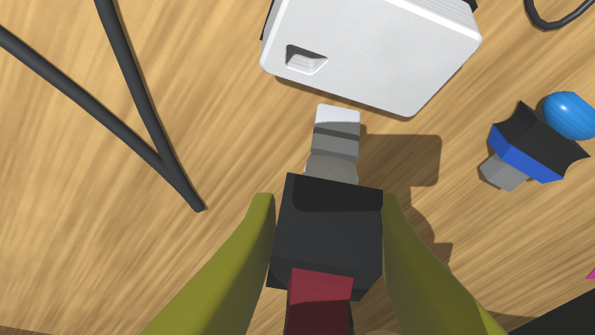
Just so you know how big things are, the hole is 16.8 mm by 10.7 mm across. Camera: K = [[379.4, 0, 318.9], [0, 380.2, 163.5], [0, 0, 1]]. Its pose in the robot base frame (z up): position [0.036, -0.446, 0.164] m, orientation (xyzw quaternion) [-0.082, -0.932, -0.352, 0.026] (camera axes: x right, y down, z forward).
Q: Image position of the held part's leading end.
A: [337, 116]
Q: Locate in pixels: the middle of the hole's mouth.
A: [303, 61]
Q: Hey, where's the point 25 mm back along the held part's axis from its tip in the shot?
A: [331, 168]
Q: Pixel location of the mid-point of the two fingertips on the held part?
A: [325, 214]
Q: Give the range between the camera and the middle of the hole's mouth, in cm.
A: 15.6 cm
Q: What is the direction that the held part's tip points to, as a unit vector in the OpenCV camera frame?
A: [0.11, -0.79, 0.60]
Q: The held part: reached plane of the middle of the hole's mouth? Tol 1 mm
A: no
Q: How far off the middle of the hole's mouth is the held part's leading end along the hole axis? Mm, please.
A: 21.8 mm
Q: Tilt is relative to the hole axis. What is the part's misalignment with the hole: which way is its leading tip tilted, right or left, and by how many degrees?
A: Right, 6.0 degrees
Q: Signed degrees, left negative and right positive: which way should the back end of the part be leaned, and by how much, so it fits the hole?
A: +6.0°
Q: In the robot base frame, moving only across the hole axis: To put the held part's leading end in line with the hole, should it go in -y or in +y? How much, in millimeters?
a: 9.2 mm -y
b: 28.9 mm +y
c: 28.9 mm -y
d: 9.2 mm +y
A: a
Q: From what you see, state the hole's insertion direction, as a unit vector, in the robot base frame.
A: [-0.14, -0.23, -0.96]
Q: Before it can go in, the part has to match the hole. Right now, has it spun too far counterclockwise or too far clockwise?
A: counterclockwise
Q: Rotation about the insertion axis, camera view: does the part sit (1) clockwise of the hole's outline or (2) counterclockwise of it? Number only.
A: 2
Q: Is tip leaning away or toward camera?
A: away
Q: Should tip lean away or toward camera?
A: toward
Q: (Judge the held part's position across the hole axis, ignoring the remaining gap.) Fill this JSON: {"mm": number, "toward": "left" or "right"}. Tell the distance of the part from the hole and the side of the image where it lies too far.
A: {"mm": 13.0, "toward": "right"}
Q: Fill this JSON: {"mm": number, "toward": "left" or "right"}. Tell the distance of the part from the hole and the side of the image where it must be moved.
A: {"mm": 13.0, "toward": "left"}
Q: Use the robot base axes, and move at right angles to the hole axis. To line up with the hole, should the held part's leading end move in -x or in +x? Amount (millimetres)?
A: 12.0 mm +x
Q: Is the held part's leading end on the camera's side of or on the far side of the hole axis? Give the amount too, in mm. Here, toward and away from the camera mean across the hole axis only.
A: 7.7 mm to the far side
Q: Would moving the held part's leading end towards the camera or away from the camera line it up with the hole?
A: towards
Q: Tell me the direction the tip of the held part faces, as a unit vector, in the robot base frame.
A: [-0.23, -0.17, -0.96]
